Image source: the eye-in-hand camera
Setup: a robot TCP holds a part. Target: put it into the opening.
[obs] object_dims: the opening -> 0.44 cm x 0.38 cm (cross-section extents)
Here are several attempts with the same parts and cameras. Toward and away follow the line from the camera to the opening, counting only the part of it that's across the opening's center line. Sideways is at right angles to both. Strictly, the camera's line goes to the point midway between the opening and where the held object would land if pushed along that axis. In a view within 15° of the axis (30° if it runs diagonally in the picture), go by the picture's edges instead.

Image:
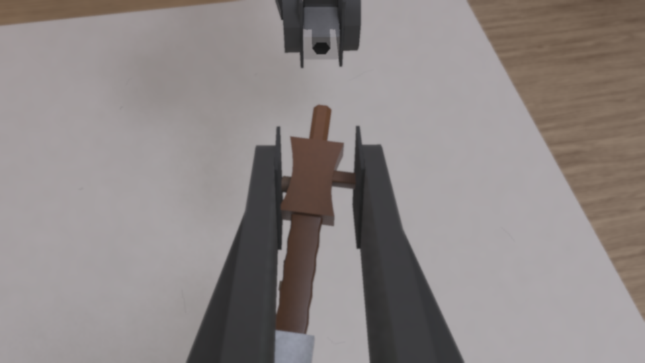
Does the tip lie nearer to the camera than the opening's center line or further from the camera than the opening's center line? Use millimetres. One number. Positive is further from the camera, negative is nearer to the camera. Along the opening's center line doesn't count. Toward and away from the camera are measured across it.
-1.8
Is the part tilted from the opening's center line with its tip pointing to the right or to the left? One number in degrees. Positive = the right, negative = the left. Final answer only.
9
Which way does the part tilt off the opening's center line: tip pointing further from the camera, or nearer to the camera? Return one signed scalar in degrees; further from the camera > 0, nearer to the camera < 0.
-17
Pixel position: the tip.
(322, 108)
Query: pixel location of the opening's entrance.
(321, 48)
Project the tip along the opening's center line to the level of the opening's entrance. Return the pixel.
(320, 42)
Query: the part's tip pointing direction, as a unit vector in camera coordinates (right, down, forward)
[0.13, -0.94, 0.31]

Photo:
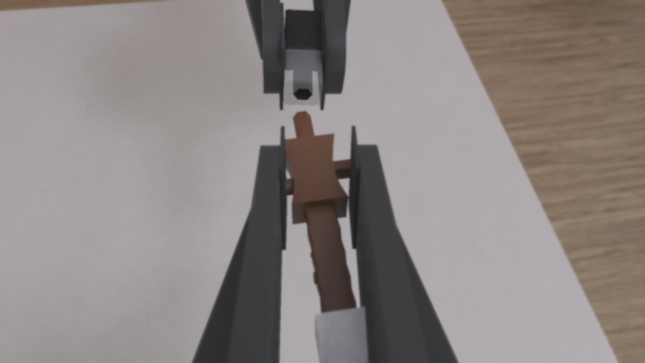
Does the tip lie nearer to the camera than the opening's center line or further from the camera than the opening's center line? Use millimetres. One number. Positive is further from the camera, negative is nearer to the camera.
1.1
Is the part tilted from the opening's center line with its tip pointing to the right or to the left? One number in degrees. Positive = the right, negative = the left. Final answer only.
-8
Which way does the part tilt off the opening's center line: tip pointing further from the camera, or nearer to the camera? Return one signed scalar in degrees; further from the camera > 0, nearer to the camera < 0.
0
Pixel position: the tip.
(301, 116)
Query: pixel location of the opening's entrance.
(302, 94)
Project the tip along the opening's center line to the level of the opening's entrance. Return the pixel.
(301, 97)
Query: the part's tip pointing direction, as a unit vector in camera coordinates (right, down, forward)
[-0.17, -0.82, 0.55]

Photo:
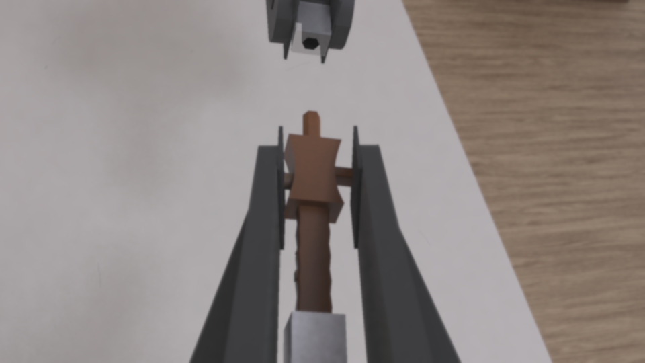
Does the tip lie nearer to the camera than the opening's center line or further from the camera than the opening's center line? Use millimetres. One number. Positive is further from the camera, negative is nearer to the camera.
0.0
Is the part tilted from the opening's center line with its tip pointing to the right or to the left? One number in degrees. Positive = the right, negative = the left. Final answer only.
0
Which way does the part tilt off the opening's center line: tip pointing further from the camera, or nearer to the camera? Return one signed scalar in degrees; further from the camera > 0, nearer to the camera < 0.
0
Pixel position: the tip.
(311, 115)
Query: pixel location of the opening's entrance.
(310, 43)
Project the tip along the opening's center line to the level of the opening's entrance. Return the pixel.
(310, 43)
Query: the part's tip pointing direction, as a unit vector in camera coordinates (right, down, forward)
[-0.02, -0.83, 0.56]

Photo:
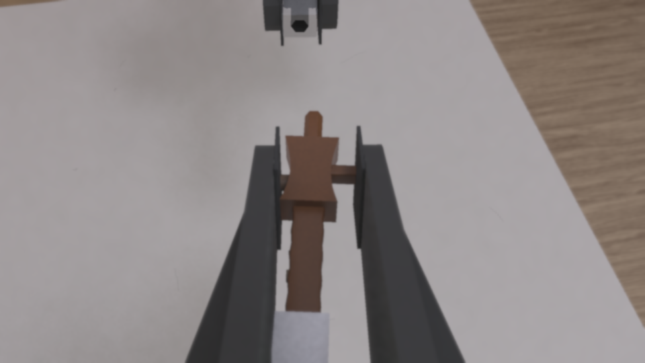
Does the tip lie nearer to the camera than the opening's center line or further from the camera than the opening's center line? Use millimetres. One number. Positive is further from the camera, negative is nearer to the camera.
1.0
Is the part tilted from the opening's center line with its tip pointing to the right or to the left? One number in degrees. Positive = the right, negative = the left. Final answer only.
3
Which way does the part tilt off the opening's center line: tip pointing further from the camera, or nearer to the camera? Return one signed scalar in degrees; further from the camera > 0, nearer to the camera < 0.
0
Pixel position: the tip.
(313, 115)
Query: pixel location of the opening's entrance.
(299, 26)
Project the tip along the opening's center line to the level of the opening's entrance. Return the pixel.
(312, 29)
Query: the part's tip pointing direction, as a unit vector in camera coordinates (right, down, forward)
[0.04, -0.83, 0.56]

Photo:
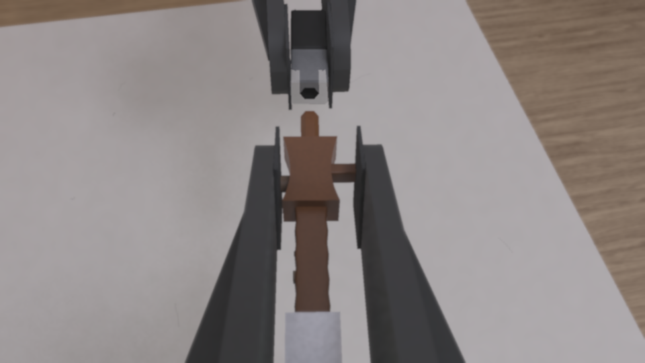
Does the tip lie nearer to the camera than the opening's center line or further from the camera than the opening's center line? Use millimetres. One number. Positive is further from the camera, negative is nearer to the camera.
0.0
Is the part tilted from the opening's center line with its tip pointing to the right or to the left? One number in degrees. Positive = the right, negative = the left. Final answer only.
0
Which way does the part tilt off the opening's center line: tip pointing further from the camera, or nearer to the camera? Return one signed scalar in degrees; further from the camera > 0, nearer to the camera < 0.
0
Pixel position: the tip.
(309, 115)
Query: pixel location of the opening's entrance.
(309, 93)
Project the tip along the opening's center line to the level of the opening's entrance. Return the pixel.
(309, 93)
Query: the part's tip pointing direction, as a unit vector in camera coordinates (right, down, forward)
[-0.02, -0.83, 0.56]

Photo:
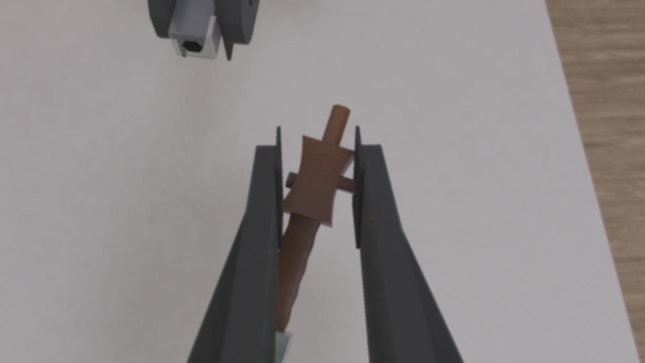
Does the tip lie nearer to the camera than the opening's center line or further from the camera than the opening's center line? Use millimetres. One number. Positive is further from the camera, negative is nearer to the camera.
7.0
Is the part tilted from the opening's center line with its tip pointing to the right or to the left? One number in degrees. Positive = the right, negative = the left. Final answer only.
8
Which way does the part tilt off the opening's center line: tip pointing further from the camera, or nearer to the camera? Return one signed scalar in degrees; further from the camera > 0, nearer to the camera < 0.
-16
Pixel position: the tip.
(342, 107)
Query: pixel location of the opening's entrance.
(192, 46)
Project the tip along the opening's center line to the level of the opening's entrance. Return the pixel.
(343, 96)
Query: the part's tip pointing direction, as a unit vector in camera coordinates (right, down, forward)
[0.31, -0.94, 0.14]

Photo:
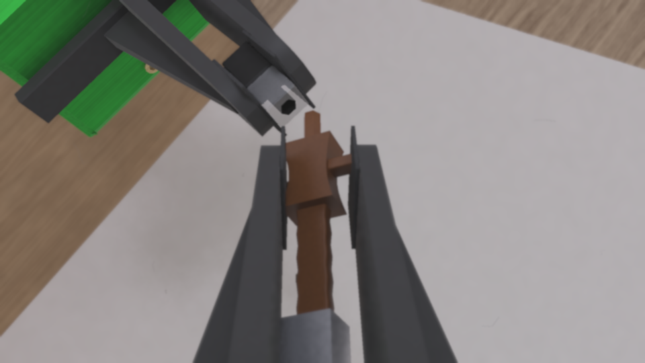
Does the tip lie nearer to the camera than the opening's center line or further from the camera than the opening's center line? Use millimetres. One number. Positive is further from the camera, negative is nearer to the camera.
0.1
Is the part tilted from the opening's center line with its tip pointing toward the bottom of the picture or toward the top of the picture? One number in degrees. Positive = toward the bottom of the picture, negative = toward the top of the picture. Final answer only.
-33
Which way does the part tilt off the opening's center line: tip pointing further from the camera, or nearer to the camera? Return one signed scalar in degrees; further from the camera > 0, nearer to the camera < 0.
6
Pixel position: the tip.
(312, 115)
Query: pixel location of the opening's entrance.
(288, 107)
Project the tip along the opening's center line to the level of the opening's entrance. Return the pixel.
(295, 100)
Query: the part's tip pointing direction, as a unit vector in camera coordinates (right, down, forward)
[-0.02, -0.83, 0.56]

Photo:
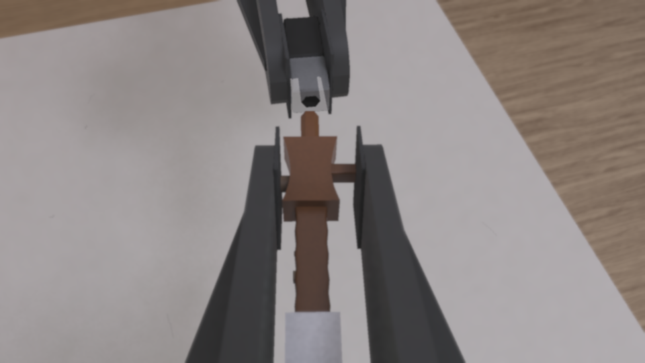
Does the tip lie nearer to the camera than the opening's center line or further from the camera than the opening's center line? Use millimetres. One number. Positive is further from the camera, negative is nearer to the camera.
-1.1
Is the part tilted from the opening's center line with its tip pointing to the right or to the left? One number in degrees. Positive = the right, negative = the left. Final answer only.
5
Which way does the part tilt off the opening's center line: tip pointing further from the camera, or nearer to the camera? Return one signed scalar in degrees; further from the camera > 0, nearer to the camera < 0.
1
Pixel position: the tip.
(309, 115)
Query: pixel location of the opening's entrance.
(310, 101)
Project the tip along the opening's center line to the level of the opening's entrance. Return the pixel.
(307, 98)
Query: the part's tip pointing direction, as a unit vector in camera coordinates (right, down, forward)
[-0.02, -0.83, 0.56]
